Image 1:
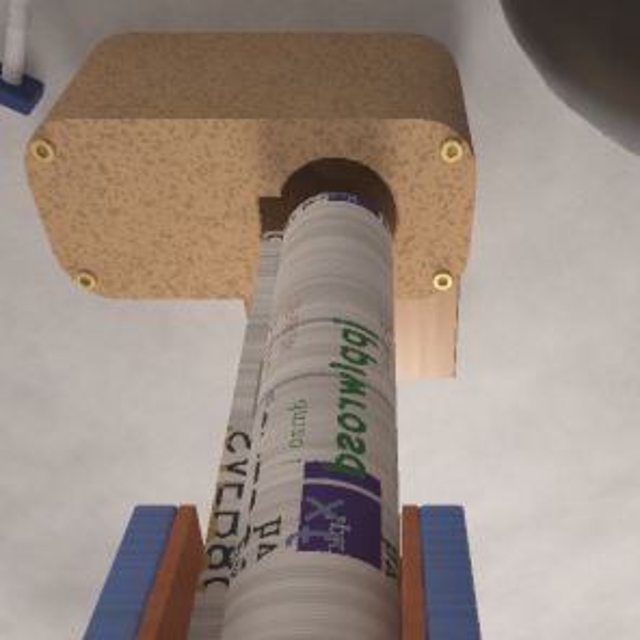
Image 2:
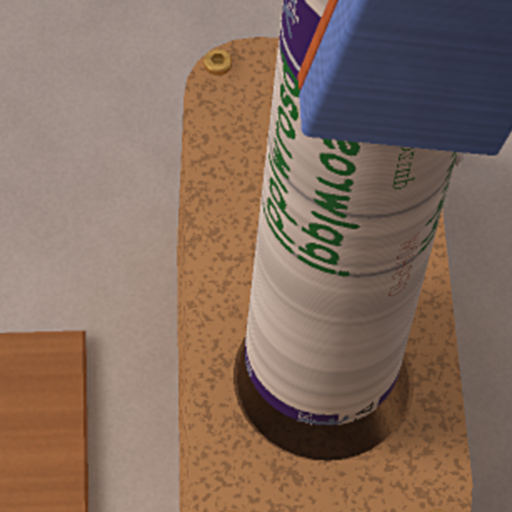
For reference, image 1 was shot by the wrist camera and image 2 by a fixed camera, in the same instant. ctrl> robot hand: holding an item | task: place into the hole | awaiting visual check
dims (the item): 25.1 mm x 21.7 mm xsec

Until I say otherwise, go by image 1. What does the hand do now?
It's lined up and straight, so guide it straight in.
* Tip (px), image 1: [338, 244]
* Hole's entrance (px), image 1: [337, 218]
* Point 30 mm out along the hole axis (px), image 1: [330, 302]
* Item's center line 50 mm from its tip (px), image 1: [327, 414]
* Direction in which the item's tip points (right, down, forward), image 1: [0.00, -0.75, 0.66]
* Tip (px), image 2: [322, 353]
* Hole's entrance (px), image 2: [323, 378]
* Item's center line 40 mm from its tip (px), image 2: [351, 199]
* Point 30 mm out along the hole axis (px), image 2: [343, 272]
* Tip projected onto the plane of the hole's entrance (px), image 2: [317, 381]
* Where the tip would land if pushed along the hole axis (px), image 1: [339, 222]
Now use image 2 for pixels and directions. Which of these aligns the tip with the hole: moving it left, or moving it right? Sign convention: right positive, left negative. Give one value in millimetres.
0.8
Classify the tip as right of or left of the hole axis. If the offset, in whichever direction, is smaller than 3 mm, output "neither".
neither
